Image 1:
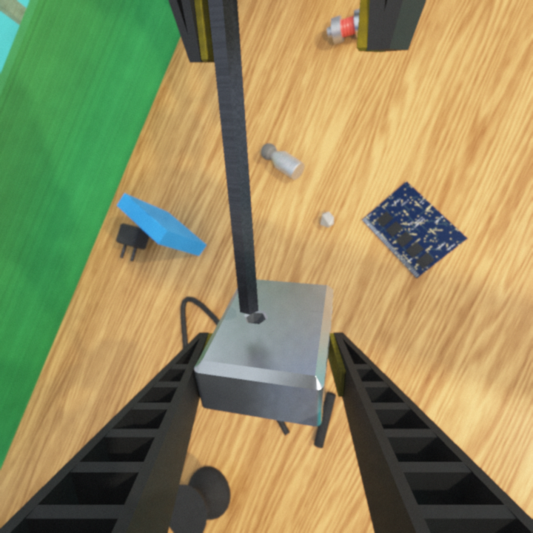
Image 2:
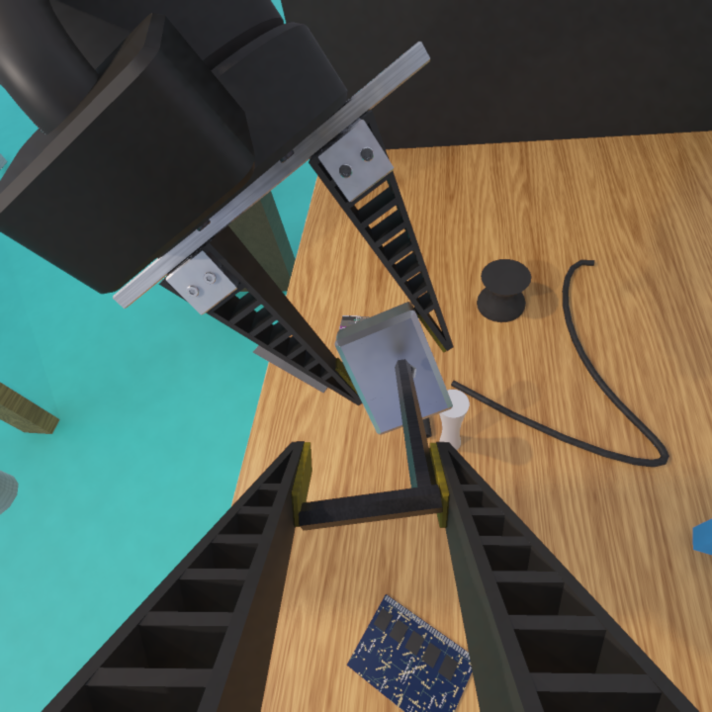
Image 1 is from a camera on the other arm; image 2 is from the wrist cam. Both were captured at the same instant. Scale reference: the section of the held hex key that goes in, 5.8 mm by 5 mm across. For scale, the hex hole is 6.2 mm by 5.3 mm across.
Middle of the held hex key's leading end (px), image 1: (249, 309)
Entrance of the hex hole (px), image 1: (255, 316)
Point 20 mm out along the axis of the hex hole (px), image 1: (251, 258)
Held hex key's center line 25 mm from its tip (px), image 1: (242, 224)
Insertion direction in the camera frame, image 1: [0.04, 0.86, 0.50]
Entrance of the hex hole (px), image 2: (407, 372)
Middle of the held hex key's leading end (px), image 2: (402, 365)
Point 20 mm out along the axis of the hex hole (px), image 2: (412, 394)
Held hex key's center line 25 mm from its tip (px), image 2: (407, 394)
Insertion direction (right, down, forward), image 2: [0.02, -0.35, 0.93]
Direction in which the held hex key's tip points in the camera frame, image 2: [0.02, -0.35, 0.93]
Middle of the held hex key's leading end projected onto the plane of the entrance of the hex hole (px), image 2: (401, 358)
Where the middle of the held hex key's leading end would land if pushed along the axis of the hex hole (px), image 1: (251, 330)
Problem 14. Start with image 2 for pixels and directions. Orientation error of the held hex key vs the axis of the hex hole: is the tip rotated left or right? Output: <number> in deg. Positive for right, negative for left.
0
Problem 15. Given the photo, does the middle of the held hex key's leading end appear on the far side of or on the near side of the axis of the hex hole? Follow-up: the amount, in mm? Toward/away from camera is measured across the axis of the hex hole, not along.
6.1 mm to the near side
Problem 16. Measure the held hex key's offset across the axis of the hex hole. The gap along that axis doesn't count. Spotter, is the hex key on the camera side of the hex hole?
Yes
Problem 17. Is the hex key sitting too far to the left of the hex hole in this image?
Yes
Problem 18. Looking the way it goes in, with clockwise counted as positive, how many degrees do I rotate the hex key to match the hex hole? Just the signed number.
-14
